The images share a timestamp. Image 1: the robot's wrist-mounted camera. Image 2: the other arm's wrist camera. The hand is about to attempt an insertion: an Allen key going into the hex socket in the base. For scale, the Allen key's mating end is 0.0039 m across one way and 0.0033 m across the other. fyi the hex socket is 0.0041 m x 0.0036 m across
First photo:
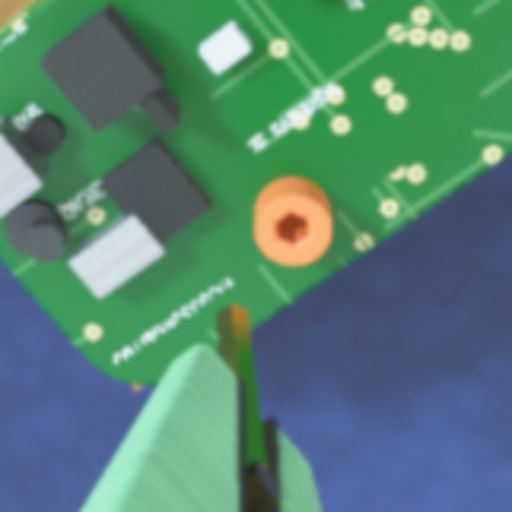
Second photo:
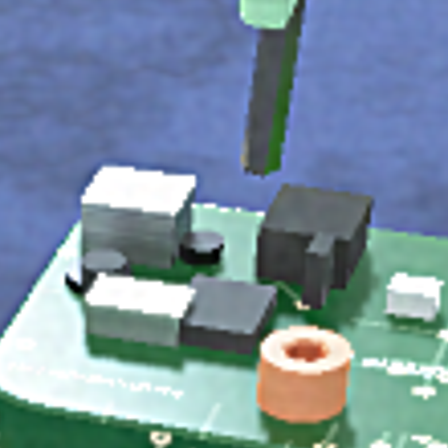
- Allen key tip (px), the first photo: (232, 319)
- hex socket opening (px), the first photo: (292, 230)
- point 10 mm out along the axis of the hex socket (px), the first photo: (293, 266)
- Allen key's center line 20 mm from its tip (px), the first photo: (242, 418)
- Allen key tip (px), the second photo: (259, 167)
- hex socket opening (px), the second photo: (306, 349)
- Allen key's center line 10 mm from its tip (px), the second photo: (273, 73)
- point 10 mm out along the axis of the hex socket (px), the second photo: (316, 258)
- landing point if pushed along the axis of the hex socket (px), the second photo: (243, 330)
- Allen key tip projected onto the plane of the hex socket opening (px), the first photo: (237, 250)
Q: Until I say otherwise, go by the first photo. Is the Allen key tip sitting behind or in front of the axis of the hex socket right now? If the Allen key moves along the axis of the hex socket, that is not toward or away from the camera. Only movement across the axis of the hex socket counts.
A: behind
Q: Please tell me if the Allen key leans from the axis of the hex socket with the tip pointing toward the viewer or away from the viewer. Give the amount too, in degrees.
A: 0°
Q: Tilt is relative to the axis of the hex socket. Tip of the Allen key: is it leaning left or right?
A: Left.
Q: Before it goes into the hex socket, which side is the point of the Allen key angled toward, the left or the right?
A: It's angled toward the left.
